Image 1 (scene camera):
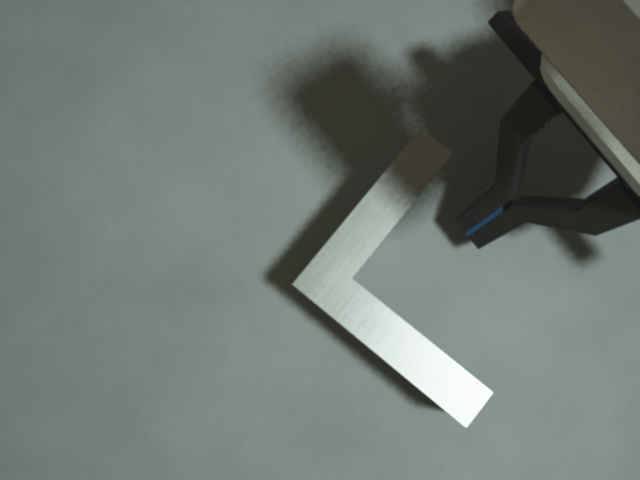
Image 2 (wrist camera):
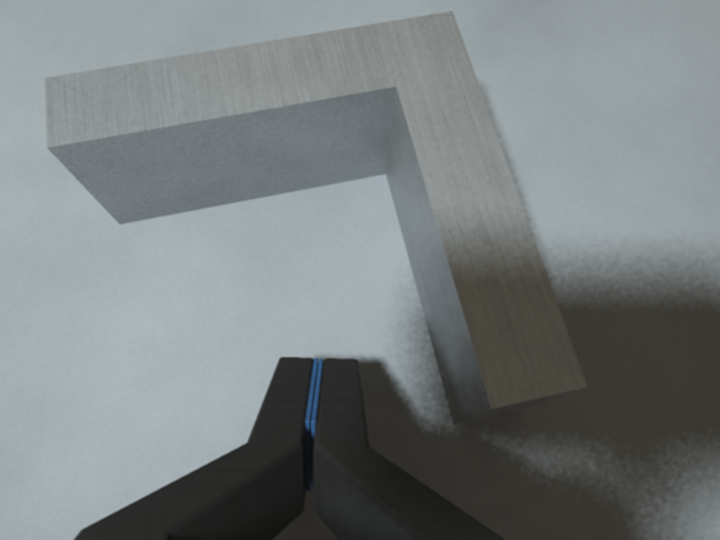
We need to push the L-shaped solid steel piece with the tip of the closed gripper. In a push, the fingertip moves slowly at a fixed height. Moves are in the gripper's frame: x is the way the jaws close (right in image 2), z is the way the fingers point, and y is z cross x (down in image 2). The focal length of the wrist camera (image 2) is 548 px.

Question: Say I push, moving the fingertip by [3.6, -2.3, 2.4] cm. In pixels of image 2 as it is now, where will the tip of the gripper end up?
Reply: [482, 247]

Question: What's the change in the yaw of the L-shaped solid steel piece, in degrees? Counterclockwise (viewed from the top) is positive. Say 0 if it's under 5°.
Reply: 27
